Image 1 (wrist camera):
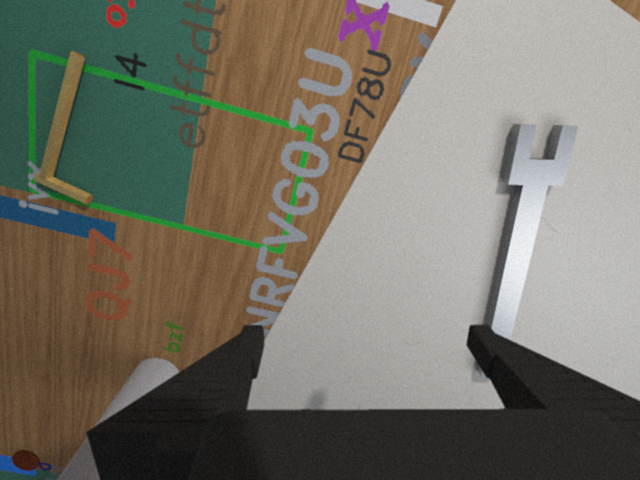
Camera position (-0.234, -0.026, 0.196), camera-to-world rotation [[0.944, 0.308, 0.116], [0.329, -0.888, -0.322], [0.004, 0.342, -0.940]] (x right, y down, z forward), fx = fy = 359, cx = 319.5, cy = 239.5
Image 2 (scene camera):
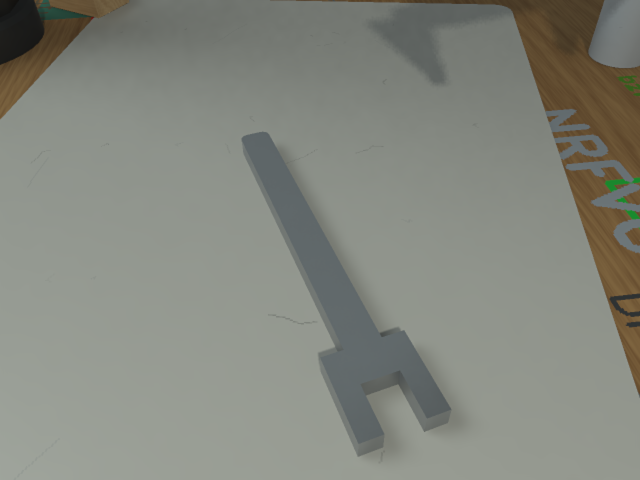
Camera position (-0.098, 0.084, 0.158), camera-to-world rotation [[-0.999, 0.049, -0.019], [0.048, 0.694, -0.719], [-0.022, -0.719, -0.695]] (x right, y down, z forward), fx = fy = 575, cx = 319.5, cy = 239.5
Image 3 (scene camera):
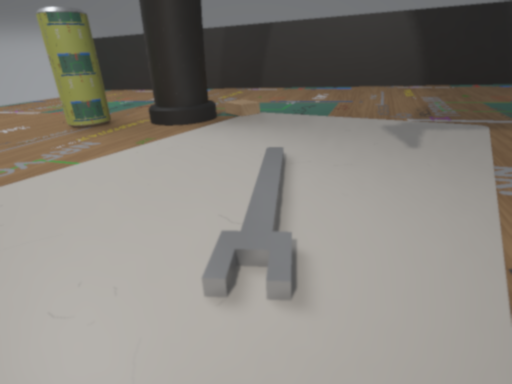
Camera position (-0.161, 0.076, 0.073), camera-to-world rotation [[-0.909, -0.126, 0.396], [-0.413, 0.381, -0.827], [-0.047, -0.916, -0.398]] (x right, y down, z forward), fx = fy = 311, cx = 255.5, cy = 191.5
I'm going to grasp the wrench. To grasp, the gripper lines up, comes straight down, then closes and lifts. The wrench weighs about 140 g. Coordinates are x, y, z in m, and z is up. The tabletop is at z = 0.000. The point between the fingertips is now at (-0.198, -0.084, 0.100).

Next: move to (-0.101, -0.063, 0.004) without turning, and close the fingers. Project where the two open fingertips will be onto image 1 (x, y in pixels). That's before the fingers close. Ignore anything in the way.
(459, 254) and (569, 254)

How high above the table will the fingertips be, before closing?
0.004 m

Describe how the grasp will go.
It's held firmly, and lifts cleanly.
